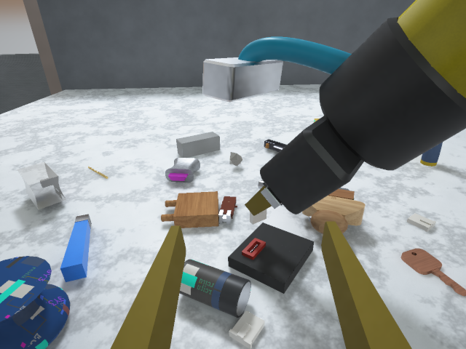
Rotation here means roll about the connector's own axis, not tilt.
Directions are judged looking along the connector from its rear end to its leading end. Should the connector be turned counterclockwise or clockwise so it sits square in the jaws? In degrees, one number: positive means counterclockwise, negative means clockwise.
22
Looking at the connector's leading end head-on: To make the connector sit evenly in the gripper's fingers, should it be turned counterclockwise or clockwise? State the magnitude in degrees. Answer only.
Clockwise, 22°
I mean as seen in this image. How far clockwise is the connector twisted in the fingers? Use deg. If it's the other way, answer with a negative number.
22
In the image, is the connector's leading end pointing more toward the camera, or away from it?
Away
